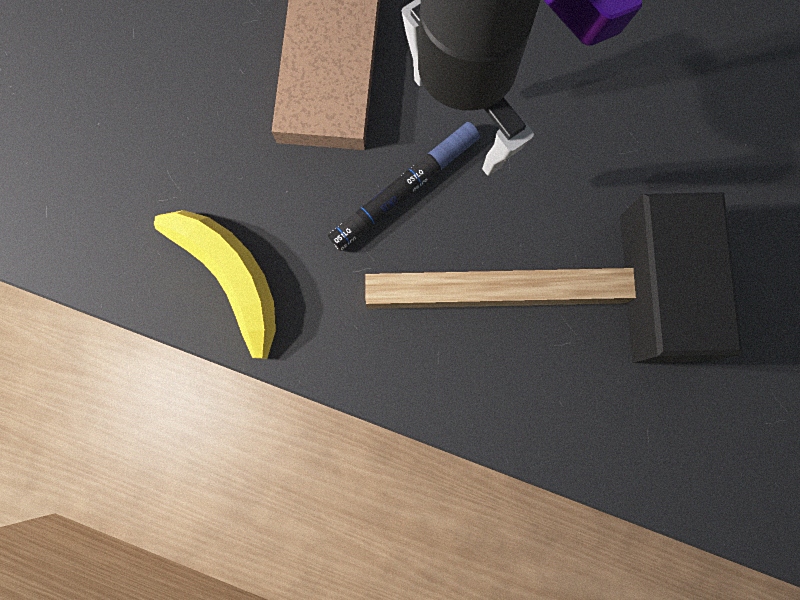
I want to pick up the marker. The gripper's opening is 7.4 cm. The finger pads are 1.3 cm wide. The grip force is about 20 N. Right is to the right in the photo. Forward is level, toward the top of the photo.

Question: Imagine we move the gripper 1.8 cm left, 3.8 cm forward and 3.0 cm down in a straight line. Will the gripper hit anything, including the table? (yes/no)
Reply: no
